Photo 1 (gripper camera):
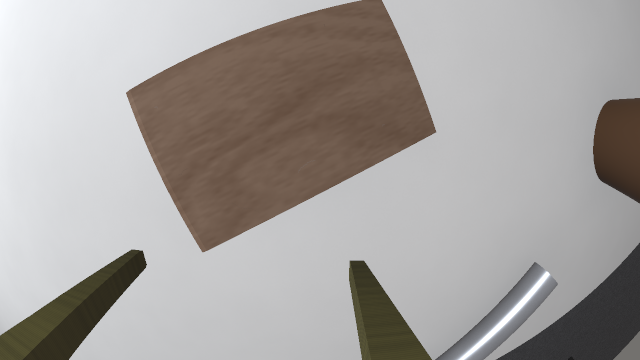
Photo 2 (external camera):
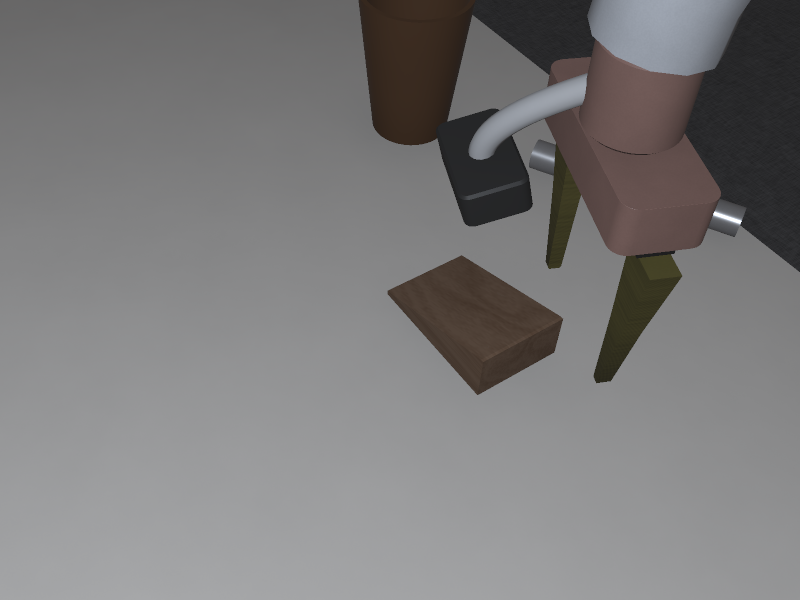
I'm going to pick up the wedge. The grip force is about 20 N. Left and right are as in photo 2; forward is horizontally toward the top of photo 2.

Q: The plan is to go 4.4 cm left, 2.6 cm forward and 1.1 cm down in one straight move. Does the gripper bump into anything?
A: Yes
